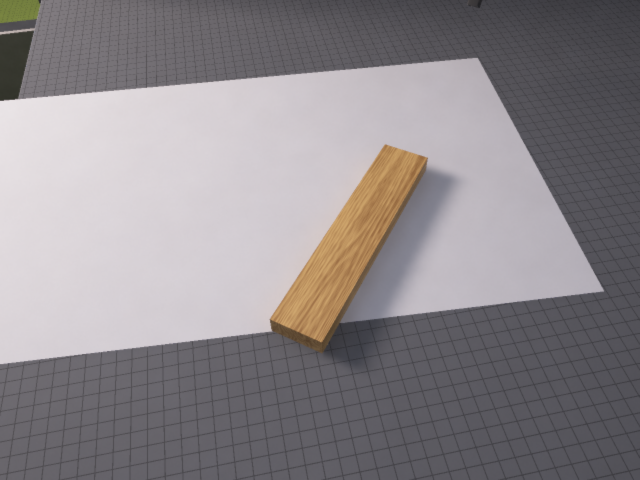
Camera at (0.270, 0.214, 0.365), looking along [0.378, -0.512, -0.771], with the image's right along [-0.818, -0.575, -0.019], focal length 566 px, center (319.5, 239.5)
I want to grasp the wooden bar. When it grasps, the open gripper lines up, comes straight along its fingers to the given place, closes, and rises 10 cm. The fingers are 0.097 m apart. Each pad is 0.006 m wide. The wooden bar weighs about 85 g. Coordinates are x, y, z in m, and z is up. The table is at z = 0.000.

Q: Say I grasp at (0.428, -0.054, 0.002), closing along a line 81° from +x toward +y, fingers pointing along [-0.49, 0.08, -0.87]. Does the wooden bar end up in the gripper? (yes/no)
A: no
